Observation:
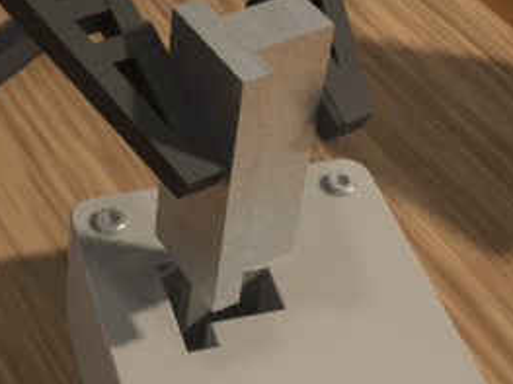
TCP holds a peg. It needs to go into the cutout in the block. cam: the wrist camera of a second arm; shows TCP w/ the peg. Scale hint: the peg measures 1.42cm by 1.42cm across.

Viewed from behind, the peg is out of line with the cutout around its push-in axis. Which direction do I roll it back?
Clockwise
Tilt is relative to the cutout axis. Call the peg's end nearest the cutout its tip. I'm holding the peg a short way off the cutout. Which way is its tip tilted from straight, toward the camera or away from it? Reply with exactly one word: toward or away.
toward
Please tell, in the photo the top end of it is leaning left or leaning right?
left
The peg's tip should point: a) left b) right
a
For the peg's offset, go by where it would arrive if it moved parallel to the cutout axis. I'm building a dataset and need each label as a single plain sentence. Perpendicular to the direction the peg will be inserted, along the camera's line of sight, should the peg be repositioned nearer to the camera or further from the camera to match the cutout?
It should be repositioned further from the camera.
